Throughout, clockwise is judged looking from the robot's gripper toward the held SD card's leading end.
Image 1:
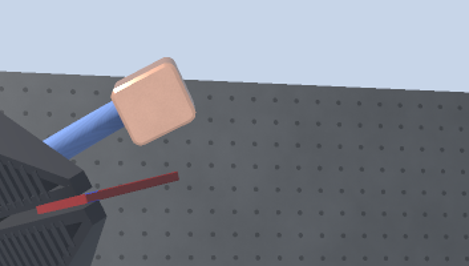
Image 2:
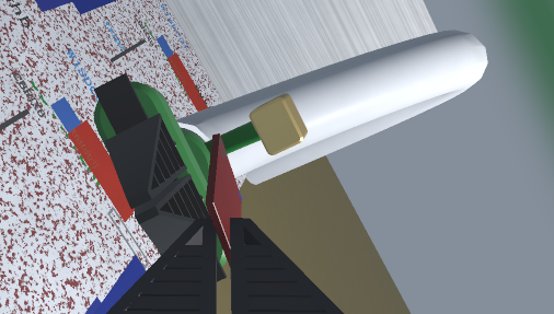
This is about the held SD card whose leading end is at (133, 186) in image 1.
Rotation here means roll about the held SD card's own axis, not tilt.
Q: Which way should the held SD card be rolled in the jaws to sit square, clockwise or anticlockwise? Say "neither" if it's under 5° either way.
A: Clockwise

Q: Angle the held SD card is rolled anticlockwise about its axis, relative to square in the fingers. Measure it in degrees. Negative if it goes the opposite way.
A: +16
